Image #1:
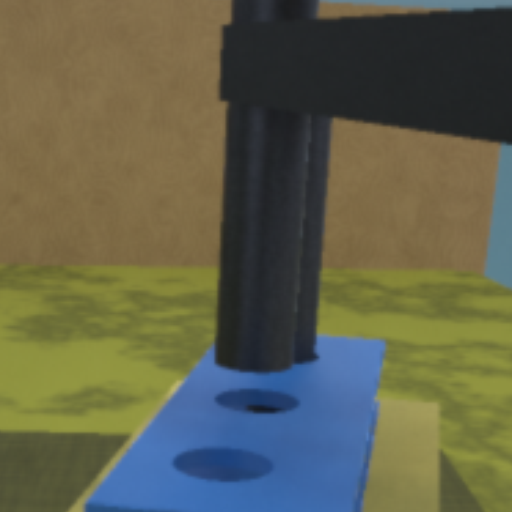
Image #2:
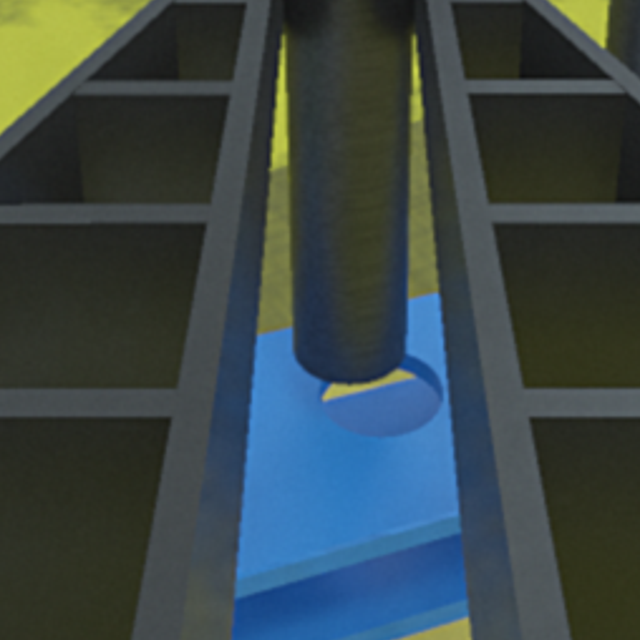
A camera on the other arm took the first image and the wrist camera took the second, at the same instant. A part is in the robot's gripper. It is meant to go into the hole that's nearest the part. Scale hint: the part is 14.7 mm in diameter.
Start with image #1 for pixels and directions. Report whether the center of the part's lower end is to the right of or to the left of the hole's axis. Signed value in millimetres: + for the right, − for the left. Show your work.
Tip at (253, 363), hole at (257, 400)
Gap along the axis ≈ 8.4 mm
Pushed straight in, it lands at (251, 406)
Its miss has a component of 5.9 px to the left
Scale that way ≈ 5.24 px/mm
Offset = 5.9 / 5.24 = 1.1 mm
Answer: -1.1
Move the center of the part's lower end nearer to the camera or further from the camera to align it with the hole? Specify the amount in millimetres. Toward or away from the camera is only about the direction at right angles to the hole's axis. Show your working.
Image #1: tip at (253, 363), hole at (257, 400)
Image #2: tip at (349, 345), hole at (381, 391)
Let g be the gap along the axis, d the offset away from image #1's camera, and s the offset to the right in image #1
s ≈ -1.1 mm
In image #1 it looks 7.0 mm out along the axis: 0.96 g + 0.28 d = 7.0
In image #2 it looks -4.0 mm across the axis (right is positive): 0.88 d + 0.47 s = -4.0
Solving: g = 8.4 mm, d = -4.0 mm
Answer: 4.0 mm further
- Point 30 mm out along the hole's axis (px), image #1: (266, 244)
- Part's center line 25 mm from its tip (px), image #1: (261, 227)
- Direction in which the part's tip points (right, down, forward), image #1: [-0.05, 0.94, 0.34]
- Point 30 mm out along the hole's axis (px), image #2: (379, 201)
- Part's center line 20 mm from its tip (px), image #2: (349, 217)
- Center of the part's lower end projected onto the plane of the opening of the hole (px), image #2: (350, 395)
